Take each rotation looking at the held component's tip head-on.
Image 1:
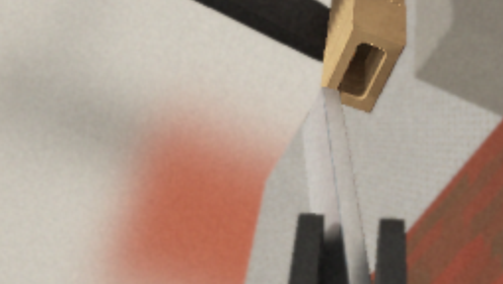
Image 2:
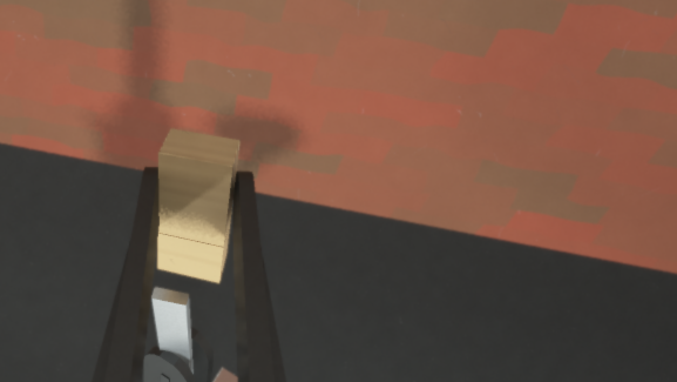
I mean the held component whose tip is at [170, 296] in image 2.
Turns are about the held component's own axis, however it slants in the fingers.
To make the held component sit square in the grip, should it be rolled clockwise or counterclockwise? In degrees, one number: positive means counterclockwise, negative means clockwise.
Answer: -20

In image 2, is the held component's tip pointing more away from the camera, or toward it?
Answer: toward

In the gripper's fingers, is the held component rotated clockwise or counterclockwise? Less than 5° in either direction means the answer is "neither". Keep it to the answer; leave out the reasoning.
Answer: counterclockwise
